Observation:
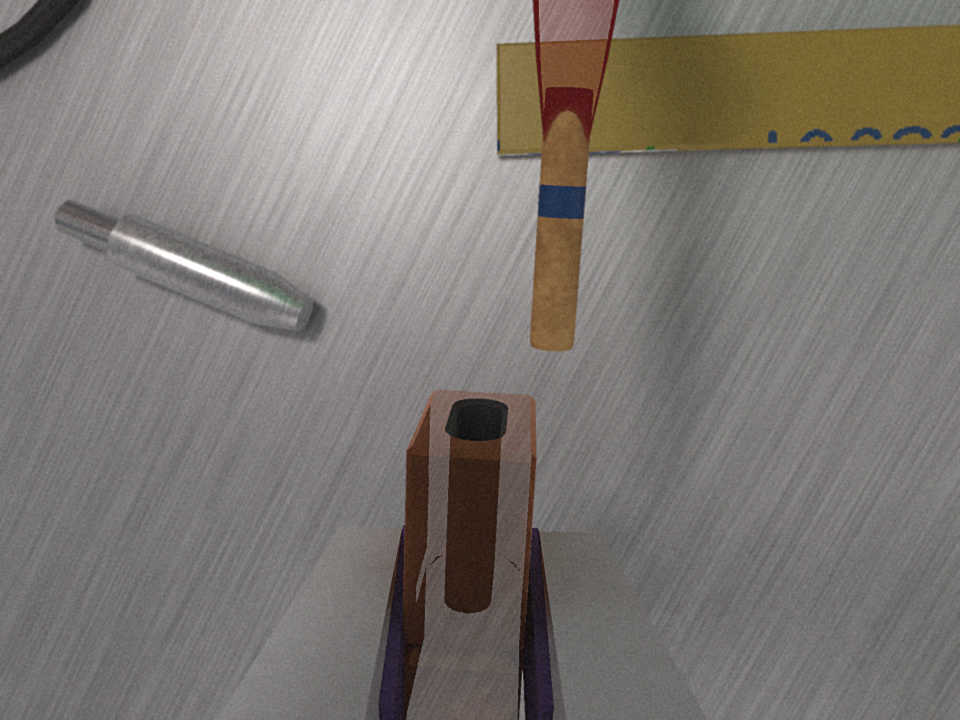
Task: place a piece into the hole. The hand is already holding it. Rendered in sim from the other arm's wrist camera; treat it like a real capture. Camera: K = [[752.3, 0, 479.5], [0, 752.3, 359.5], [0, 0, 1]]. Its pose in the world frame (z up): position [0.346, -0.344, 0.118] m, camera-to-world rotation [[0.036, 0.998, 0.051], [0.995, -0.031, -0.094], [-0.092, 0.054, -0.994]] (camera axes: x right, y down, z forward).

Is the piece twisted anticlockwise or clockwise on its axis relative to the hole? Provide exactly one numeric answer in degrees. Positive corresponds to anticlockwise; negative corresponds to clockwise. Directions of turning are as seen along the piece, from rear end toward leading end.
-3
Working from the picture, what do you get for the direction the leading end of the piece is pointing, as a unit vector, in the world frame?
[0.98, -0.10, -0.19]
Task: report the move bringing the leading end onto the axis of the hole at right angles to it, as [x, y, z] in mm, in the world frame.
[-0.4, -4.7, 0.4]
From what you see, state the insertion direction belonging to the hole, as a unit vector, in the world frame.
[0.98, -0.10, -0.19]
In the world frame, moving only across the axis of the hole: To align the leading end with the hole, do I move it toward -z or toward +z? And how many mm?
0 mm
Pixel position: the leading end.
[552, 338]
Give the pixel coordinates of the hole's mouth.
[478, 417]
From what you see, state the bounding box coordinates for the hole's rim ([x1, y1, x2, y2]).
[450, 399, 502, 439]
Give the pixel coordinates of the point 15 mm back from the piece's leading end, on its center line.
[568, 106]
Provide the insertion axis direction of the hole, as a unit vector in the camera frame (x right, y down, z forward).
[-0.04, 0.97, 0.25]
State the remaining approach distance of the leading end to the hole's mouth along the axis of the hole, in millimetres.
6 mm
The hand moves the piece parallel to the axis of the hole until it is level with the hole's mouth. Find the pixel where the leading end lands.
[546, 421]
